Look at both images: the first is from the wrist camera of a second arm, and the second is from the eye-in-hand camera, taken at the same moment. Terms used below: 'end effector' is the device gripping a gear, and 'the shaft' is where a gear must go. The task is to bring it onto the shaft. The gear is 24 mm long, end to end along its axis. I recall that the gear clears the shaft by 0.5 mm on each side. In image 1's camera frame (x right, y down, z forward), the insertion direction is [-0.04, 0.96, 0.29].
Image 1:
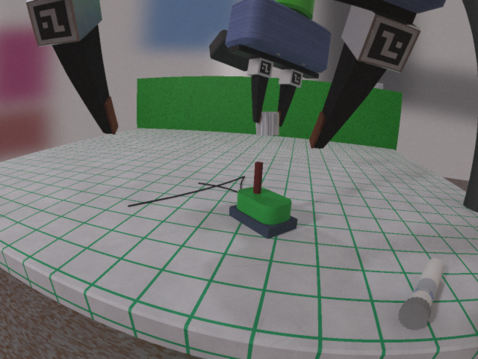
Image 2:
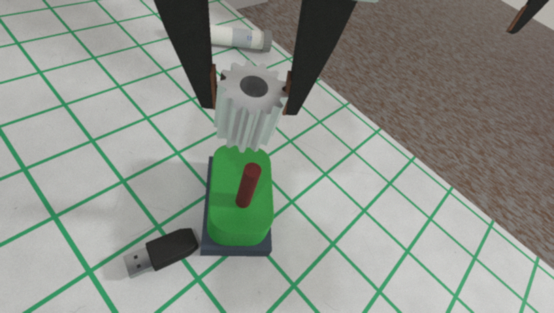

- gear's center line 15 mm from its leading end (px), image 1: [267, 120]
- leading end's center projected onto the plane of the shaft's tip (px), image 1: [265, 162]

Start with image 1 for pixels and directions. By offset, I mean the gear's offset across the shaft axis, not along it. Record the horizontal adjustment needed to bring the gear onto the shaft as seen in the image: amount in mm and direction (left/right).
7.0 mm left

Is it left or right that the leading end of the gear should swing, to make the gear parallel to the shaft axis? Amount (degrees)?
left, 4°

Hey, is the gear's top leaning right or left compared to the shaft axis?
left
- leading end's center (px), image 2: [244, 126]
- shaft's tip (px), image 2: [252, 169]

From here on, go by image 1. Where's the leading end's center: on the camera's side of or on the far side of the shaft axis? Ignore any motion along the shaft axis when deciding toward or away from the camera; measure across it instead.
far side

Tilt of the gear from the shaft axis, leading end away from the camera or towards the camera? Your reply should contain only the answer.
towards
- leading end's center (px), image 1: [267, 135]
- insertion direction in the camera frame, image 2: [-0.24, 0.58, 0.78]
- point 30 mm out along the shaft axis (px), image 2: [265, 129]
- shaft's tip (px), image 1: [259, 162]
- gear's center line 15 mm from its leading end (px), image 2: [250, 103]
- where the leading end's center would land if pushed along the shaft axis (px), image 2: [235, 166]
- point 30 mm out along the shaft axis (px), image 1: [260, 134]
